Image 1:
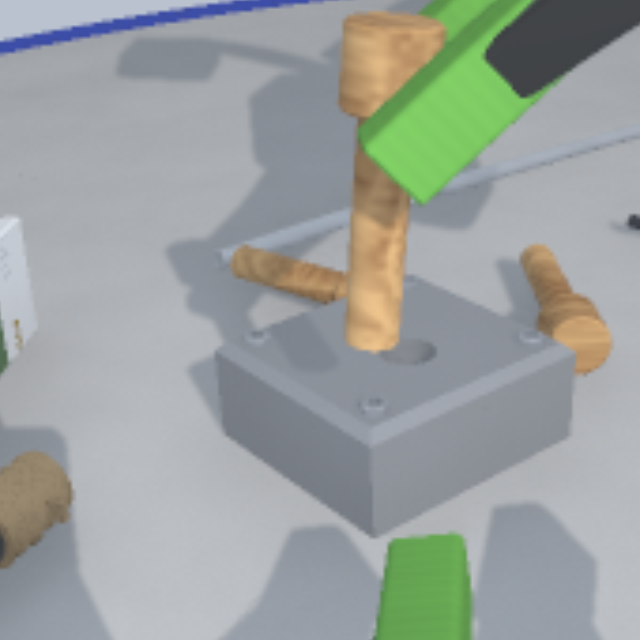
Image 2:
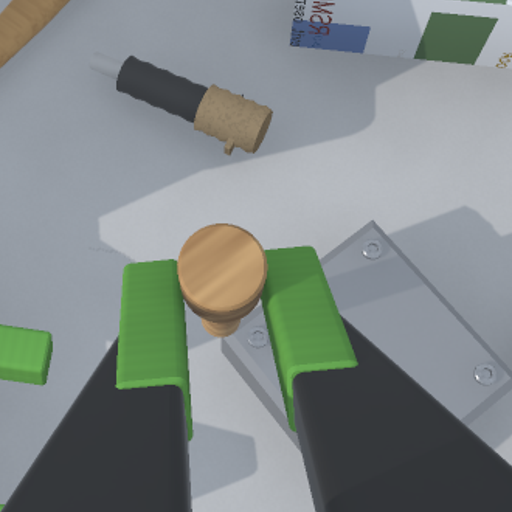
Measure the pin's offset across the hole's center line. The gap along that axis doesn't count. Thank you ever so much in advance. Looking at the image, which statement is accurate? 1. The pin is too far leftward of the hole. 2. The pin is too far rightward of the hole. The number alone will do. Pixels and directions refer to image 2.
1

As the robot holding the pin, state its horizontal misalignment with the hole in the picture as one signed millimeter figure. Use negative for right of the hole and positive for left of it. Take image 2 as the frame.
+26.1 mm

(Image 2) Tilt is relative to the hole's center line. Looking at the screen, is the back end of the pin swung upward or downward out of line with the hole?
downward

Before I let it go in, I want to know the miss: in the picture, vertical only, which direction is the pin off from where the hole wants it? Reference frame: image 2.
Up
